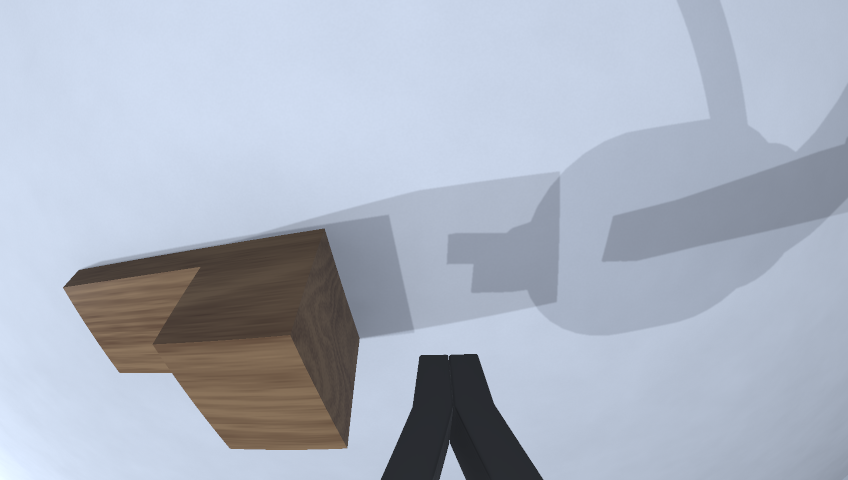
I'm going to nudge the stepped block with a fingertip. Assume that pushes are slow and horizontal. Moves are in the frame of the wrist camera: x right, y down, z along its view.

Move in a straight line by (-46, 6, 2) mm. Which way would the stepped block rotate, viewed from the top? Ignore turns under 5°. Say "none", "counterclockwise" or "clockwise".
none

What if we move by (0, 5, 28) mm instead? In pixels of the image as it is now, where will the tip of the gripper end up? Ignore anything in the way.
(442, 366)

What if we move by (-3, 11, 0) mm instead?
(437, 414)

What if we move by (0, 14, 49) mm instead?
(440, 372)
